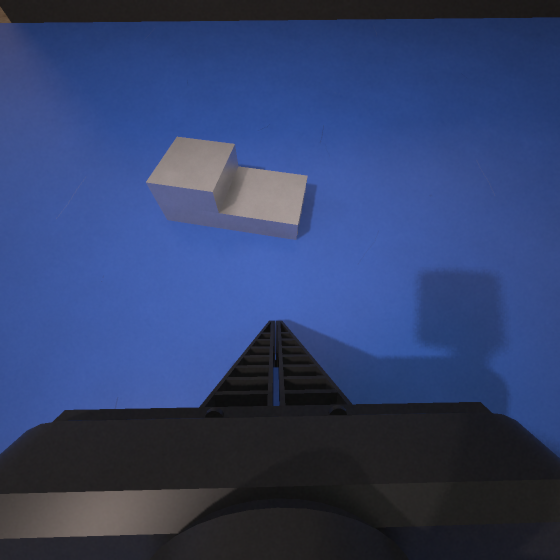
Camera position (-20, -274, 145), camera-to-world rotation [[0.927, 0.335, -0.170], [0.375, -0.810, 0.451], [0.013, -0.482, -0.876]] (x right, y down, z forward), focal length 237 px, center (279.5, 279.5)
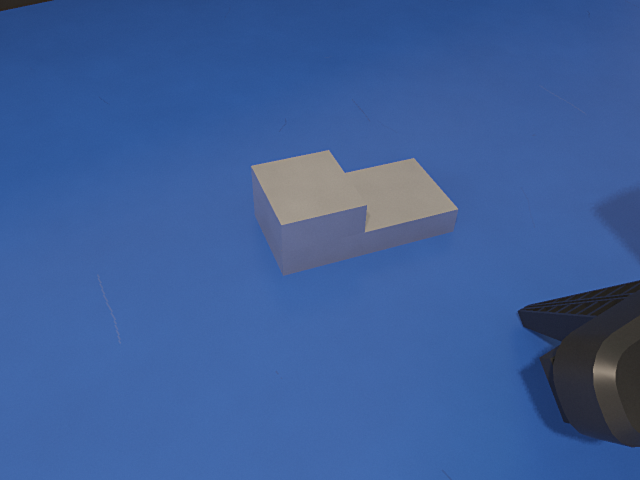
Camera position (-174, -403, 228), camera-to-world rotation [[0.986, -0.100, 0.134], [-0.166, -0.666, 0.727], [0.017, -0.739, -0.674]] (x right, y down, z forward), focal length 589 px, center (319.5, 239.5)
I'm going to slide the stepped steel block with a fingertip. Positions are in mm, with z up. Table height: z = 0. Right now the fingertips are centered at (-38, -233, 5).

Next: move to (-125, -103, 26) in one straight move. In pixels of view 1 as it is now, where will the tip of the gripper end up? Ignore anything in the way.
(238, 142)

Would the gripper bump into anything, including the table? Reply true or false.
true
